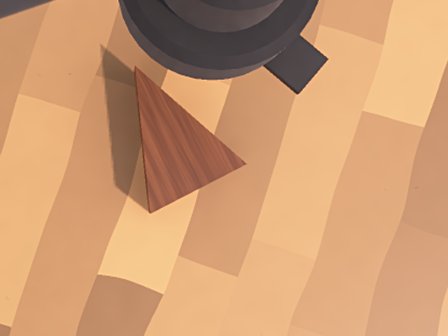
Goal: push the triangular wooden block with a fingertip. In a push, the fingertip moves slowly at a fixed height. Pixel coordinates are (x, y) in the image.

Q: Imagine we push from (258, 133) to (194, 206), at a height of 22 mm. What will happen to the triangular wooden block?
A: It slides, and turns clockwise by about 50° (seen from above).
